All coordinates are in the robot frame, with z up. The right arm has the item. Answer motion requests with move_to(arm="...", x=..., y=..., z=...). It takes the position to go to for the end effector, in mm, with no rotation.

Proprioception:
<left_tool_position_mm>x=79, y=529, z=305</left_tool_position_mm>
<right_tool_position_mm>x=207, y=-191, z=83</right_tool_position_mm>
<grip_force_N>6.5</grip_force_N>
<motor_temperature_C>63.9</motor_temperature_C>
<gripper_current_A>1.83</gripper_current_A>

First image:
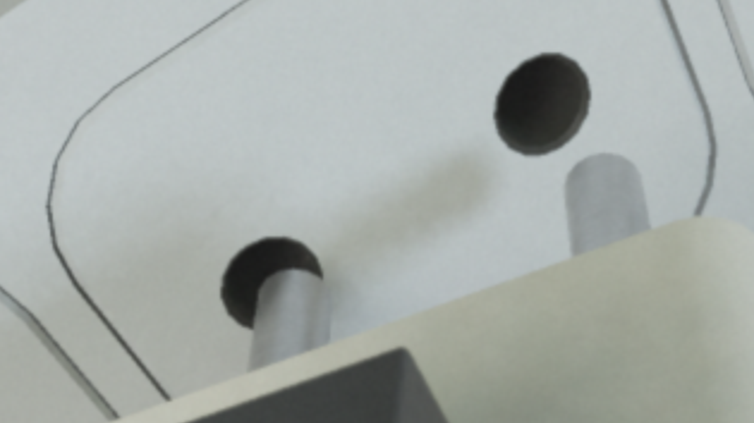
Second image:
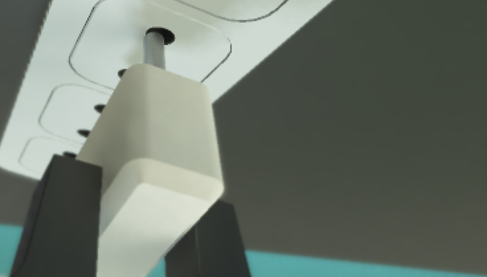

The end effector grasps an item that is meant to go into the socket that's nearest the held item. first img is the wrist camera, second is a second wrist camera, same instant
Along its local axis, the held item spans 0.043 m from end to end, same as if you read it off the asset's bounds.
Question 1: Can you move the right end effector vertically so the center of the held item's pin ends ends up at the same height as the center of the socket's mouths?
move_to(arm="right", x=207, y=-191, z=79)

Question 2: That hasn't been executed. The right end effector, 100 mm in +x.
move_to(arm="right", x=307, y=-191, z=83)
